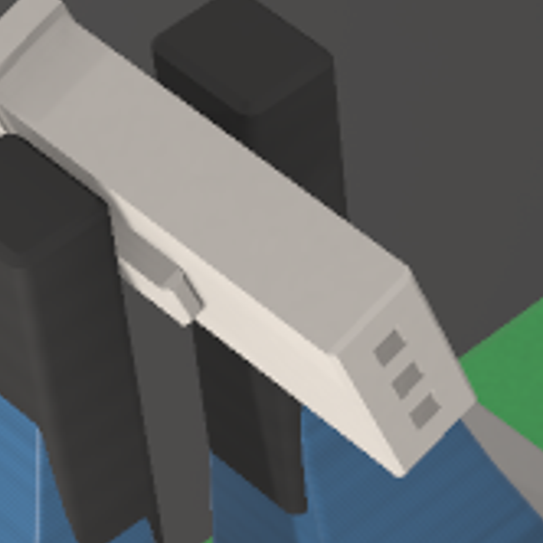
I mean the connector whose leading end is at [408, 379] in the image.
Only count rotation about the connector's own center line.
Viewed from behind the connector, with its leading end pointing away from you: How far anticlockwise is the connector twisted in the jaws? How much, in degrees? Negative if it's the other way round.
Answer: -18
